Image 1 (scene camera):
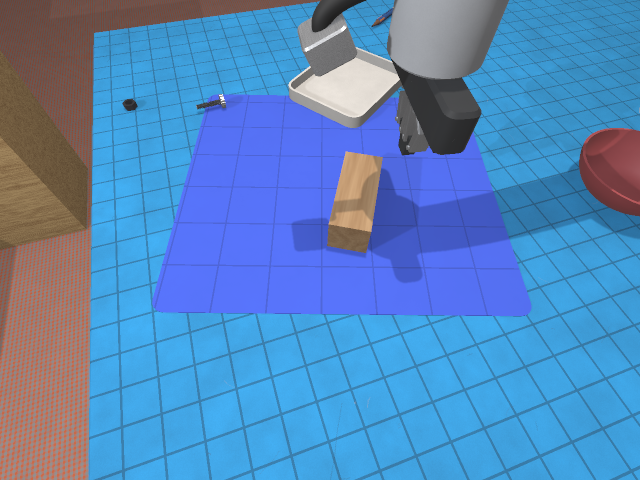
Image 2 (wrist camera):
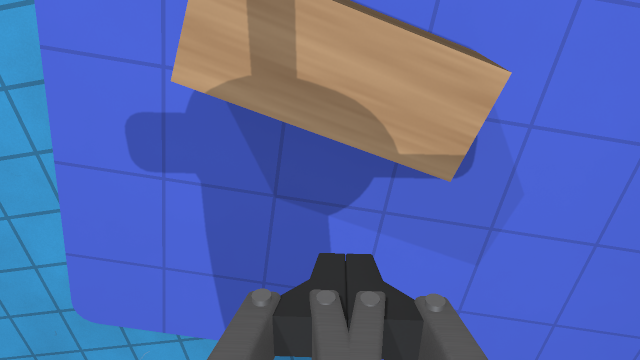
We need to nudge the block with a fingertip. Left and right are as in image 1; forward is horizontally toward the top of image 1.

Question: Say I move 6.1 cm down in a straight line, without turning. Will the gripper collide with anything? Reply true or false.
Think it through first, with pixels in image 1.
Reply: Path of the gripper's tip: [406, 149] to [394, 189]
Height above the table: 9.1 cm to 3.0 cm
Nothing is in the way.
Answer: false
